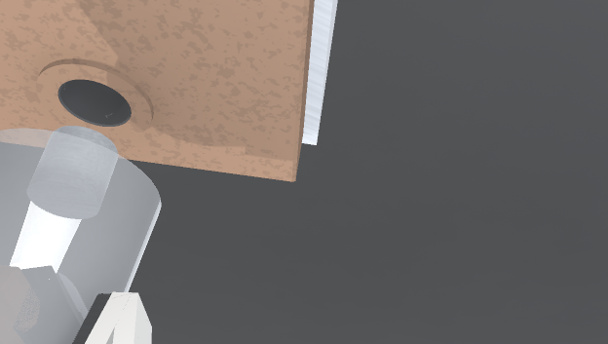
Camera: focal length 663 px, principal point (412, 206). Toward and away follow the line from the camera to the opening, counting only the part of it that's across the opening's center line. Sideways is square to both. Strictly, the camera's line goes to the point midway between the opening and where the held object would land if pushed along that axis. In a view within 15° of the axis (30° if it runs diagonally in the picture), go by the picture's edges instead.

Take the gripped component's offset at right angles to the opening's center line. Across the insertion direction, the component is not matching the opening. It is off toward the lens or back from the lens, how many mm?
Toward the lens, 3.7 mm.

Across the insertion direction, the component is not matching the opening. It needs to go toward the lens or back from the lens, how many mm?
Back from the lens, 3.7 mm.

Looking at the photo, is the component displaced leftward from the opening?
No

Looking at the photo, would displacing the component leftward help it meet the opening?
Yes

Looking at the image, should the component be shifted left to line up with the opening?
Yes
